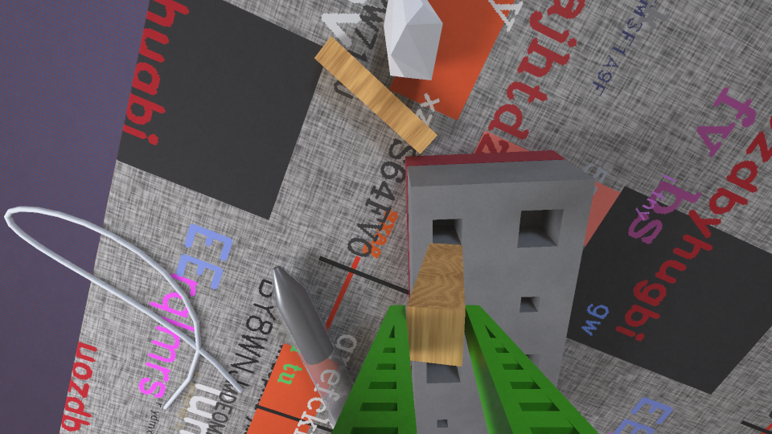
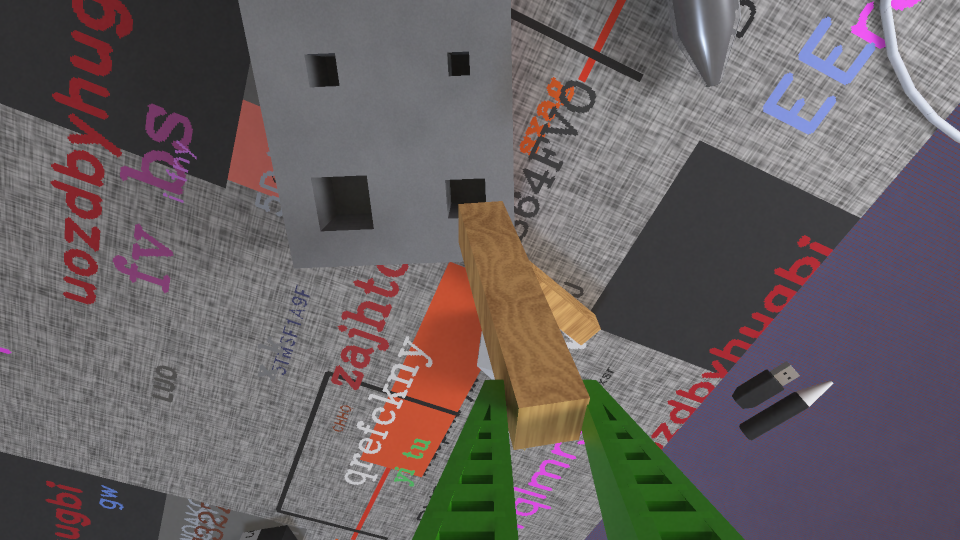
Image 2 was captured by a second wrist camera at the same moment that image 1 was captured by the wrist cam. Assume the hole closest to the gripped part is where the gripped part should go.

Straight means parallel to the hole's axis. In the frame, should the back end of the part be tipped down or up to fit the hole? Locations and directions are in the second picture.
up
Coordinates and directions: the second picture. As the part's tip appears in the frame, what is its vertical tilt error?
Tip tilted up
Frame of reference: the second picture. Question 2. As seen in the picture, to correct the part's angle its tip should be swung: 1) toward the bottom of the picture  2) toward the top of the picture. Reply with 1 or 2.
1
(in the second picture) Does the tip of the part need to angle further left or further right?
Further right
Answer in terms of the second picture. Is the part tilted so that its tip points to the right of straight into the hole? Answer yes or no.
no
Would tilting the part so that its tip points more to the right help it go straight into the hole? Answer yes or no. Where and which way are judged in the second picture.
yes
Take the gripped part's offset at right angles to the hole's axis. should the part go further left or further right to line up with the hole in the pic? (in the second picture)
further left
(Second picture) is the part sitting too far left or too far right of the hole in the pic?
too far right
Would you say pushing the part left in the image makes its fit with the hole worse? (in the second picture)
No
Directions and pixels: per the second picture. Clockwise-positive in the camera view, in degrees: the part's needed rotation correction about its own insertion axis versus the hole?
-2°
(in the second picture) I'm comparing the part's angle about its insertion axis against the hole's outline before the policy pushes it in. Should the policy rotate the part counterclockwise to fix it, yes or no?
Yes.
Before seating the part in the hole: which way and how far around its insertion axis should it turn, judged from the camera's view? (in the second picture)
counterclockwise 2°
